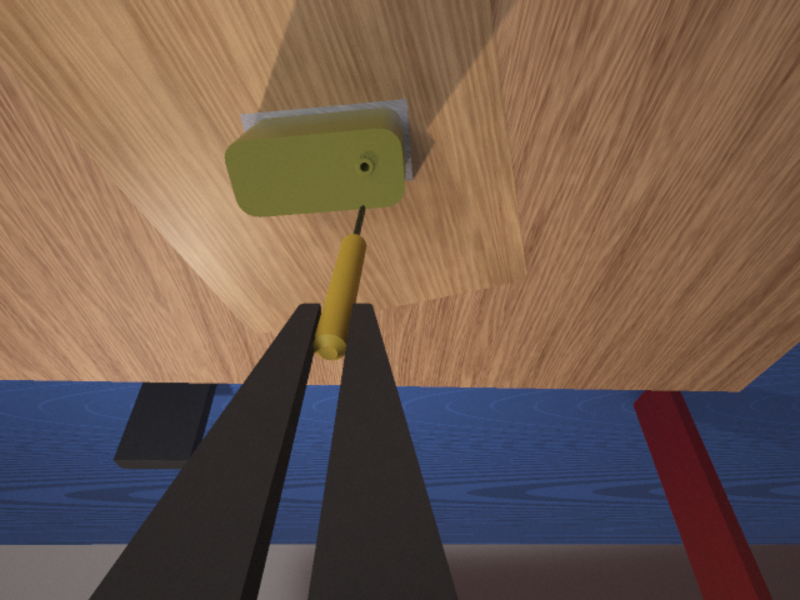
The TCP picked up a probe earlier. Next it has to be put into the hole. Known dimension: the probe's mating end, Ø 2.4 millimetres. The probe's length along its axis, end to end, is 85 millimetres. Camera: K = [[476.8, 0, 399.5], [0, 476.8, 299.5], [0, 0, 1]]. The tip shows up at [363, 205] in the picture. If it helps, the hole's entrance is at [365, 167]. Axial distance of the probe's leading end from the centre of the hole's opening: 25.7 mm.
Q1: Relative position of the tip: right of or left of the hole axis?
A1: right

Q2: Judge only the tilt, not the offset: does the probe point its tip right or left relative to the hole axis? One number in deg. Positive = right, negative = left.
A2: 0.7

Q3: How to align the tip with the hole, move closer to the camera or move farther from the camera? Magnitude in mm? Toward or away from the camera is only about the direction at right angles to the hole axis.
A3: closer, 6 mm

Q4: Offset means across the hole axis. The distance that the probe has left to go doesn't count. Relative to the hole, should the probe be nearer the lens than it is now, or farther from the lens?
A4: Nearer

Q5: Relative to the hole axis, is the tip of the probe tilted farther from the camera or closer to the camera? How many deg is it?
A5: closer, 2.3 degrees
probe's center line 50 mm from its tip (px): [347, 274]
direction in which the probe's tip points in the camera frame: [0.04, -0.57, 0.82]
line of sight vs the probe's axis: 24.6 degrees
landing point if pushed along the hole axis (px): [368, 182]
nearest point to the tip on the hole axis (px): [359, 188]
